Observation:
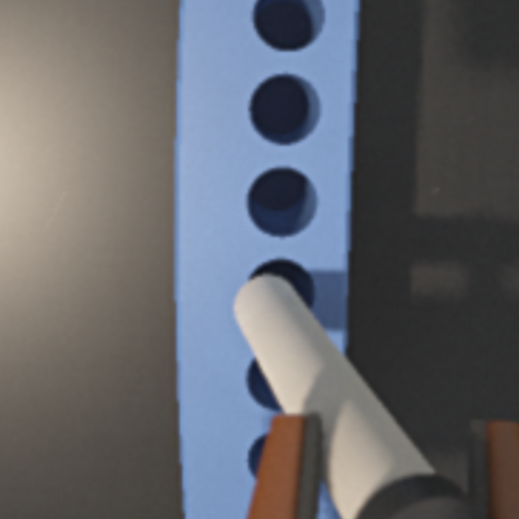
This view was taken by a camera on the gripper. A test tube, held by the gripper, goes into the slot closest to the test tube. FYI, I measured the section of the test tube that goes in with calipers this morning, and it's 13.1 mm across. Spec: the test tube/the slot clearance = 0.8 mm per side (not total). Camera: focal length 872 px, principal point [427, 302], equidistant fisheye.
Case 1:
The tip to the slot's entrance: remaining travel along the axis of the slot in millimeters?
Hard to tell from nearly end-on: probably 0 to 11 mm. A side view would settle it.
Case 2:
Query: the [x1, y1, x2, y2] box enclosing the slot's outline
[245, 258, 315, 326]
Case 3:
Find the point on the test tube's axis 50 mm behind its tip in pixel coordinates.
[330, 407]
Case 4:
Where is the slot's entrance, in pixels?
[280, 292]
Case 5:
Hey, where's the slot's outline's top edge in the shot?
[279, 258]
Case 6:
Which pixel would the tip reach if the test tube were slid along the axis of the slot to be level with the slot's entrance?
[264, 300]
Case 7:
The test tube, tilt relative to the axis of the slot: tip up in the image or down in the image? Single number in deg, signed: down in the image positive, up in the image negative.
-5
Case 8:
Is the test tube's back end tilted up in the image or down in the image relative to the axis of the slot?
down
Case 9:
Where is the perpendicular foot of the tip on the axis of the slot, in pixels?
[281, 296]
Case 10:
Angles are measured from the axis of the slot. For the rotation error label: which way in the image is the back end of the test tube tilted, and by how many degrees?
Right, 11°
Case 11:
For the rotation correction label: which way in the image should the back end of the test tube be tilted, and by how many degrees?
Left, 11°
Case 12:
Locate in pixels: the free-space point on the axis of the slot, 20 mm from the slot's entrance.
[283, 317]
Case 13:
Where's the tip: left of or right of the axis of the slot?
left
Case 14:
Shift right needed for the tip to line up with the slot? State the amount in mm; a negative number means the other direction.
3.4
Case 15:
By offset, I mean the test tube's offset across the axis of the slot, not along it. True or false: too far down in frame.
True
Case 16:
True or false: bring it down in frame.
False
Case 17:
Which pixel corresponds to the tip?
[264, 304]
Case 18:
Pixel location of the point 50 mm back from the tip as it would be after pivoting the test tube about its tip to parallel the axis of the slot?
[270, 384]
